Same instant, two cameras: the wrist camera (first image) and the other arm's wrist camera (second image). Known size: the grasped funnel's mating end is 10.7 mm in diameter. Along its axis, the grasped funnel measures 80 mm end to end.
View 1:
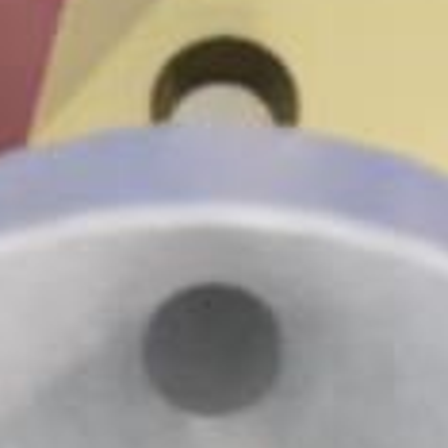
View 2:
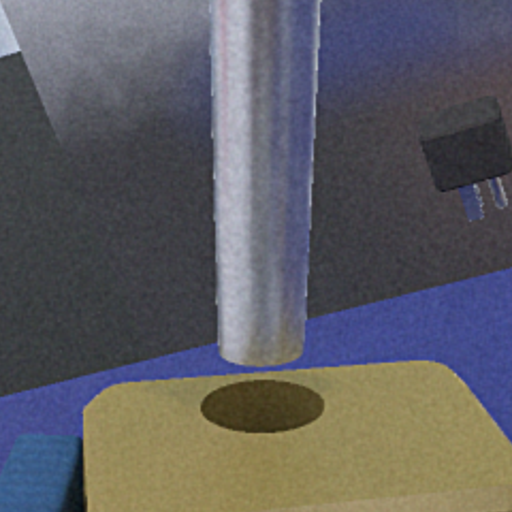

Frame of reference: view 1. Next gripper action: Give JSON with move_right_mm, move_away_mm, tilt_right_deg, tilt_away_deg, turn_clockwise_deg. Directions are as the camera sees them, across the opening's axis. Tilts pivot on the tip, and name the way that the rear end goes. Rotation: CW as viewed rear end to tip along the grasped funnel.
{"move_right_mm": 0.2, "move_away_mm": -0.1, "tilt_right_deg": 0, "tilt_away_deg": 0, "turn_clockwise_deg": 0}
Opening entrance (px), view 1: (224, 108)
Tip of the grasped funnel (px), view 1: (221, 136)
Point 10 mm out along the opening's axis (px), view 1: (223, 153)
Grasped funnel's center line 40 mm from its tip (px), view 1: (212, 371)
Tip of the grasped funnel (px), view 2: (261, 349)
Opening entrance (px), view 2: (262, 405)
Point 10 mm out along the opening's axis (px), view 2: (264, 310)
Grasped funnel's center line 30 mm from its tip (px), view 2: (264, 53)
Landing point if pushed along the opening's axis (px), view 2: (260, 405)
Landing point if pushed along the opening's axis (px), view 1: (222, 109)
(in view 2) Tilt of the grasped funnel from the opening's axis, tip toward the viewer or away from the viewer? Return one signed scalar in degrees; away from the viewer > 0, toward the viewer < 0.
0
